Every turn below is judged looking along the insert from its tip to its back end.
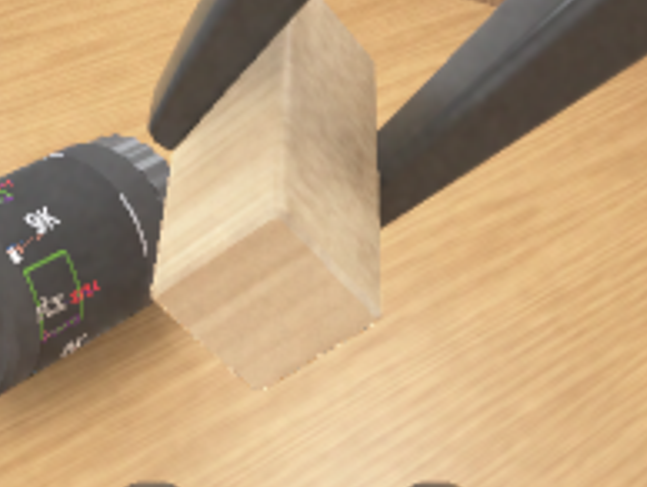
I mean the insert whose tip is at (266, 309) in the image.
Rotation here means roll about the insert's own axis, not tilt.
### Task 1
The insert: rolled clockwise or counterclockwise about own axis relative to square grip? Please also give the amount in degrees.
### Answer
Clockwise, 11 deg
